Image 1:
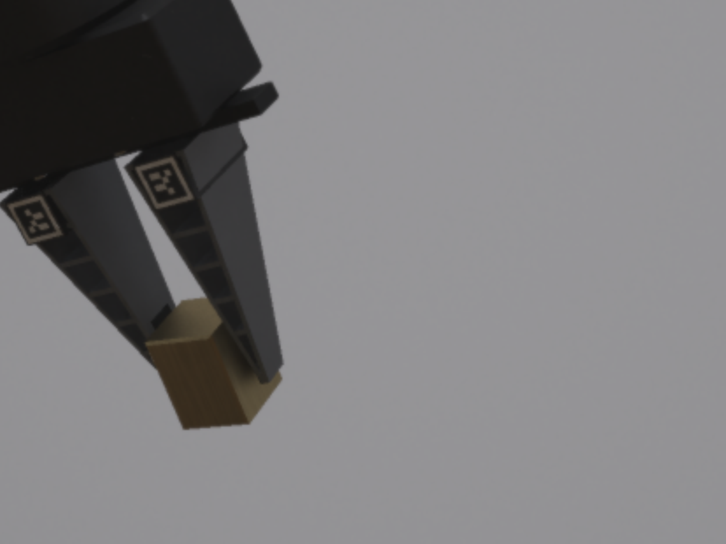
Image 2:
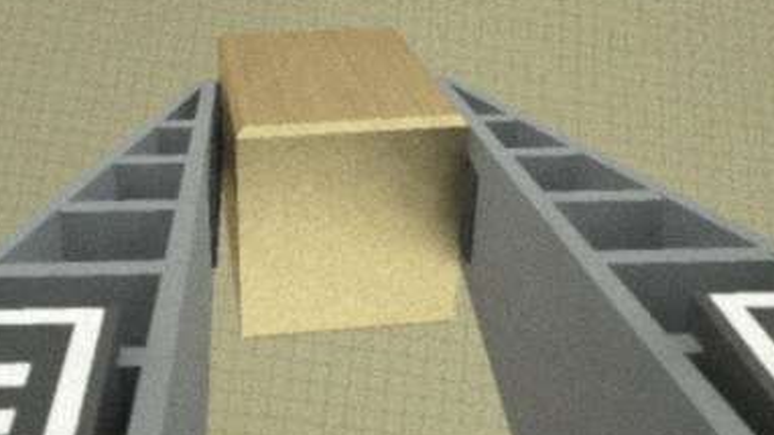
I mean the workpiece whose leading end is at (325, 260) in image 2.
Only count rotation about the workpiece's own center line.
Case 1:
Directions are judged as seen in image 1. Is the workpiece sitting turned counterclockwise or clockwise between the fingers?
clockwise

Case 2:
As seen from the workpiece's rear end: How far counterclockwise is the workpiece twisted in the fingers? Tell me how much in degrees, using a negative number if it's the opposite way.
5

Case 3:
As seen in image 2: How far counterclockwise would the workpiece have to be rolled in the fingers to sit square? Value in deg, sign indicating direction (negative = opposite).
-5
